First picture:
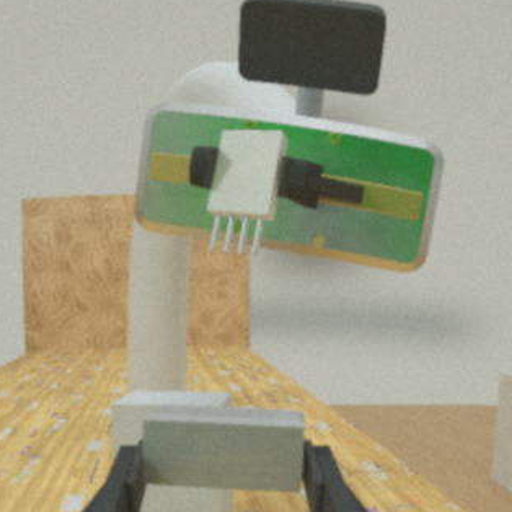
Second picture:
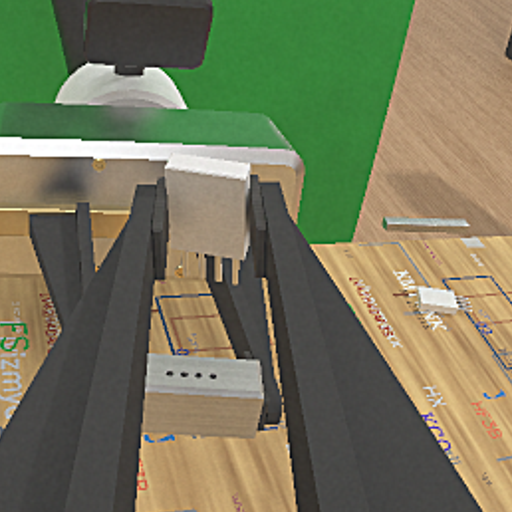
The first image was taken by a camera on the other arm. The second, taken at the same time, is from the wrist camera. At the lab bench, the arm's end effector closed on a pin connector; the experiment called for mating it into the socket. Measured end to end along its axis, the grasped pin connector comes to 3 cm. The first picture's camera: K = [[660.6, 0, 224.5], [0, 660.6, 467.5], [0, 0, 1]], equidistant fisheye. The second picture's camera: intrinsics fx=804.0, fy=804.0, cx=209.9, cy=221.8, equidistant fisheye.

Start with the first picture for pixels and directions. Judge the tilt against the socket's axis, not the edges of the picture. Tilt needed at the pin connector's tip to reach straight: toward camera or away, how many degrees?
Away, 9°
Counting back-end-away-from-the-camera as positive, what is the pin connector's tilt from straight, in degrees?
9 degrees
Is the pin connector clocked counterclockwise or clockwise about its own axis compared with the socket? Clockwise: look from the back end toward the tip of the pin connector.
clockwise
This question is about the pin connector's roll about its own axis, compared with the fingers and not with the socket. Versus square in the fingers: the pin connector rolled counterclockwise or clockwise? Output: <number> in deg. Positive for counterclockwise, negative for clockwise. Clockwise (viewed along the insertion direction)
-15
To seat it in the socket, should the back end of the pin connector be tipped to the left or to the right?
left
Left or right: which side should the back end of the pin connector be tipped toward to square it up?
Left
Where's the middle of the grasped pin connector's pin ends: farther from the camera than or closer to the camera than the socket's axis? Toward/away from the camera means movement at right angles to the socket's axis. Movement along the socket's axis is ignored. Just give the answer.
farther
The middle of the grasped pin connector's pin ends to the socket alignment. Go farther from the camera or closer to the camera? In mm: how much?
8.0 mm closer
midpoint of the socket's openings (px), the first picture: [226, 410]
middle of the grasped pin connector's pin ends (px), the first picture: [233, 252]
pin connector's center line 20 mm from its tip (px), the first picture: [248, 172]
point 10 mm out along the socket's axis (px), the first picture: [227, 366]
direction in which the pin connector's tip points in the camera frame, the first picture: [-0.18, 0.98, 0.12]
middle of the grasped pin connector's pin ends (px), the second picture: [210, 278]
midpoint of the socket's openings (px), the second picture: [191, 374]
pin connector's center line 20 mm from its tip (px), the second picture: [208, 206]
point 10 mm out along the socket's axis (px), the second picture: [195, 344]
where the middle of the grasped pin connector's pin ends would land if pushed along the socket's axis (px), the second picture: [192, 398]
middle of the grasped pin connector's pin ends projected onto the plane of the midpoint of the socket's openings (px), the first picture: [230, 404]
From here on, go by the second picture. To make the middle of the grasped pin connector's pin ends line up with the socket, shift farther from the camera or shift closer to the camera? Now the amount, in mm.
7.9 mm farther
